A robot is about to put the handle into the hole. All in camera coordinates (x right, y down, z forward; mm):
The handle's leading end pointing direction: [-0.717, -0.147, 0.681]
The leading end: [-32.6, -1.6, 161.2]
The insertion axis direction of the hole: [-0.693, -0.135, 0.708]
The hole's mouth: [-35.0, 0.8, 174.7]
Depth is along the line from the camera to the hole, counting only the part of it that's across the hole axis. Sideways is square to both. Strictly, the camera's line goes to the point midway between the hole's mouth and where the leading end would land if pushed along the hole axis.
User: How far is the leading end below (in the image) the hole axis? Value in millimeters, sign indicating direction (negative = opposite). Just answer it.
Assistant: -2.3
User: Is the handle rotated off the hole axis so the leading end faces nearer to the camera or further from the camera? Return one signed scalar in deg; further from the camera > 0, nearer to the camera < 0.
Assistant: -2
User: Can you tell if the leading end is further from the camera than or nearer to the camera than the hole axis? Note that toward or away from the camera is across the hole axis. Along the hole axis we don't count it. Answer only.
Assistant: nearer
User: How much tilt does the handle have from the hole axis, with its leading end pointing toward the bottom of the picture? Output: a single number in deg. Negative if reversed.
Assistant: 0
